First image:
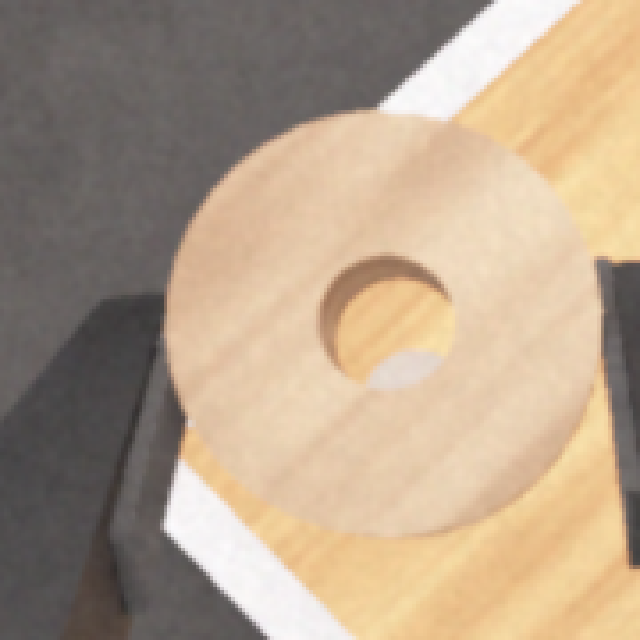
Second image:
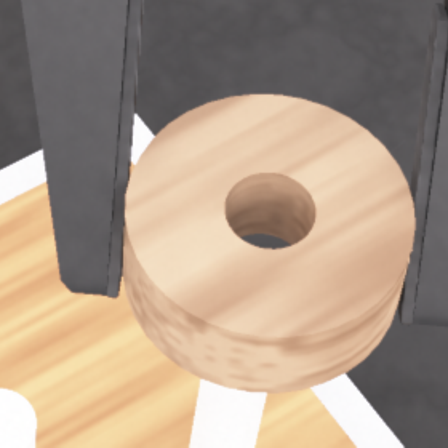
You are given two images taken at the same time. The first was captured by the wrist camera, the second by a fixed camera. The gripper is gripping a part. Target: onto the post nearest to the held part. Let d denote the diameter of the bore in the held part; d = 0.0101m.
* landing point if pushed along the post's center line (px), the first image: (411, 353)
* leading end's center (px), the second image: (261, 270)
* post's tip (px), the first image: (415, 400)
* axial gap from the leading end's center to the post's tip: 8.4 mm
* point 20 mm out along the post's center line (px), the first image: (388, 377)
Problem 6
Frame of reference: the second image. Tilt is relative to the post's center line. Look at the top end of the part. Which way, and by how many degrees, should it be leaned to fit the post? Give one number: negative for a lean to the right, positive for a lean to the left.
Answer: -2°
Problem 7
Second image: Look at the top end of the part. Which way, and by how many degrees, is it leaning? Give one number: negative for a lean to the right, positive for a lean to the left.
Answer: +2°
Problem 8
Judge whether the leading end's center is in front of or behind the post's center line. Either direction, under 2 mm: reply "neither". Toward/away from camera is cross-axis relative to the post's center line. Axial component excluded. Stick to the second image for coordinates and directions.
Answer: in front
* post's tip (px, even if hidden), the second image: (255, 278)
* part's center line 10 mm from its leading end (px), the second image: (268, 223)
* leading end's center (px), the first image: (400, 341)
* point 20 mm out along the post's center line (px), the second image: (273, 184)
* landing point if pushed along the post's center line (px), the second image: (253, 308)
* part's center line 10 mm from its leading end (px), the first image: (389, 326)
